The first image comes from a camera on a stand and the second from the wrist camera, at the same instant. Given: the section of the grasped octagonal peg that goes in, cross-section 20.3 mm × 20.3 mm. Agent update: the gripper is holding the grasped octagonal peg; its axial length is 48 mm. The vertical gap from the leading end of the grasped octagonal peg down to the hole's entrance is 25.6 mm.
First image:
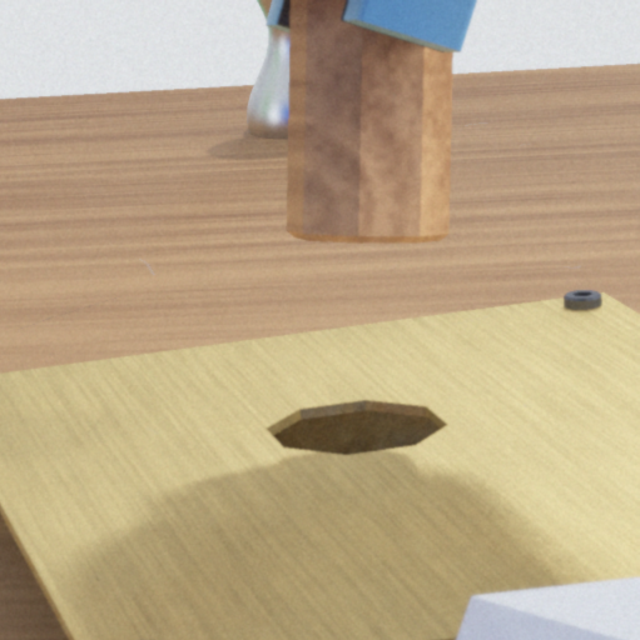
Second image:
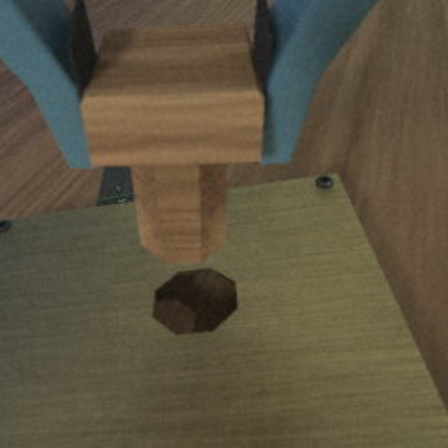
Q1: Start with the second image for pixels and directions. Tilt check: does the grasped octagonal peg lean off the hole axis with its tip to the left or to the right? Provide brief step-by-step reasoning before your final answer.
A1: Tip at (183, 233)
30 mm back along its center line: (177, 132)
If it were straight, that would be at (157, 125)
The difference has a component of 17.3 px to the right
At about 4.68 px/mm, that's 17.3 / 4.68 = 3.7 mm
Its rear end leans asin(3.7 / 30) = 7° that way, so its tip points to the left
Answer: Left
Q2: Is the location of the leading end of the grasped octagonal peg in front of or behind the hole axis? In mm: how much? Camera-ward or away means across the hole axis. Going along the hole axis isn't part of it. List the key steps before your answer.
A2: The second image: tip at (183, 233), hole at (194, 299)
The first image: tip at (367, 239), hole at (356, 426)
Let g be the gap along the axis, d the offset away from the second image's camera, and s the offset to the right in the second image
s ≈ 1.2 mm
In the second image it looks 15.4 mm out along the axis: 0.71 g + 0.71 d = 15.4
In the first image it looks 25.3 mm out along the axis: 0.95 g - 0.13 d + 0.27 s = 25.3
Solving: g = 25.7 mm, d = -4.0 mm
Answer: In front, 4.0 mm
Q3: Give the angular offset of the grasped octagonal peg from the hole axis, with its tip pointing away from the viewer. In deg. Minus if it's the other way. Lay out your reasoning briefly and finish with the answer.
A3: If it were straight, the grasped octagonal peg would be seen about 52° from end-on
It's seen about 44° from end-on
Its rear end leans 52 - 44 = 8° toward the viewer, so its tip points away from the viewer
Answer: 8
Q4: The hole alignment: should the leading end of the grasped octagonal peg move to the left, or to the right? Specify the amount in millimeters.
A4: Left, 1.2 mm
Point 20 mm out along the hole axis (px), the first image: (347, 285)
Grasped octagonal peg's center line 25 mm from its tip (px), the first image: (370, 53)
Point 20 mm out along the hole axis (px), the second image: (180, 242)
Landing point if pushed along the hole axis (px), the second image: (201, 308)
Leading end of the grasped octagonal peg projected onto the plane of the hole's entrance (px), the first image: (377, 419)
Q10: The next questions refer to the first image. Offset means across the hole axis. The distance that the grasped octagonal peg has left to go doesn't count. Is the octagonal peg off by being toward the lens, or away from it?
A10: Away from the lens, 2.7 mm.
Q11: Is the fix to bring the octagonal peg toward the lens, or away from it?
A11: Toward the lens, 2.7 mm.
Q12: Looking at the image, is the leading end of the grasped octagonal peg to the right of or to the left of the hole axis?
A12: Right
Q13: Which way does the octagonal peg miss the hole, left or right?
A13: right
